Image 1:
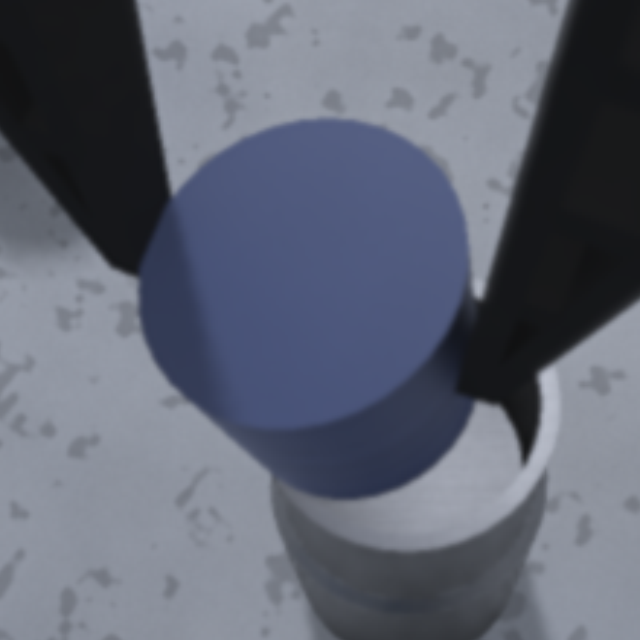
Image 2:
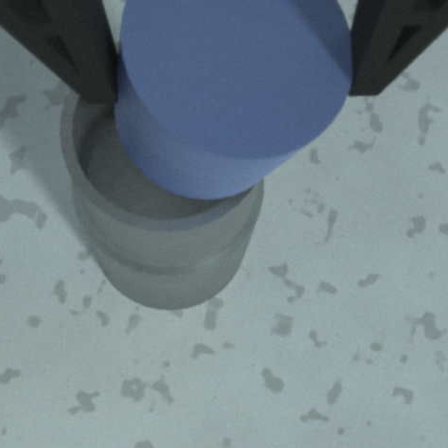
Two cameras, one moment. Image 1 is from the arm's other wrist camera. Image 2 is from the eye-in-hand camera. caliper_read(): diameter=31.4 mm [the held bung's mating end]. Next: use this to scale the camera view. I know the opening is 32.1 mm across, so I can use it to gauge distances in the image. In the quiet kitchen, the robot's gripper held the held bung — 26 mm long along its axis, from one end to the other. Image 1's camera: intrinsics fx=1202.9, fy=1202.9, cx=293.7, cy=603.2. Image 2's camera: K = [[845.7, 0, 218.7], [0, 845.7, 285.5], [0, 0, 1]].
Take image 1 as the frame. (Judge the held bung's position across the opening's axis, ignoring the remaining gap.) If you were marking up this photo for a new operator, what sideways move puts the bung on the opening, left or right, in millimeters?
Right, 6 mm
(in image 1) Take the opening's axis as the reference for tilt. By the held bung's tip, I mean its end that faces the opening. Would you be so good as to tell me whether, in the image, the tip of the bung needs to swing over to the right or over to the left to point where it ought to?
It needs to swing 9° over to the left.
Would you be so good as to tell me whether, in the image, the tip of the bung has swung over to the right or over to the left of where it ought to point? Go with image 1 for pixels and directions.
It has swung 9° over to the right.
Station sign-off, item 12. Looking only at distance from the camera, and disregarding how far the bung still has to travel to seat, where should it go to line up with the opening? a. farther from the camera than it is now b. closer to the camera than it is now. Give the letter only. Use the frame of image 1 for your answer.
b
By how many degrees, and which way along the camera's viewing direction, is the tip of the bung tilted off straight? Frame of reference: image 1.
4° toward the camera
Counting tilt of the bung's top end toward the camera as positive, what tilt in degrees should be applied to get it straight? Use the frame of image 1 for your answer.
4°
